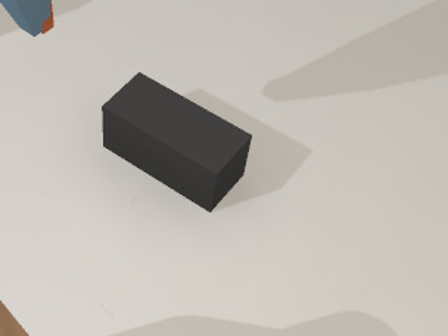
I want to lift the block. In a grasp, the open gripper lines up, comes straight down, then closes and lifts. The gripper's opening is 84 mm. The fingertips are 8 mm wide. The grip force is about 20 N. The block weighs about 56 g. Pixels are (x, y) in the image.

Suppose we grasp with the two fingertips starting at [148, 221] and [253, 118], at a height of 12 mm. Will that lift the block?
Yes.
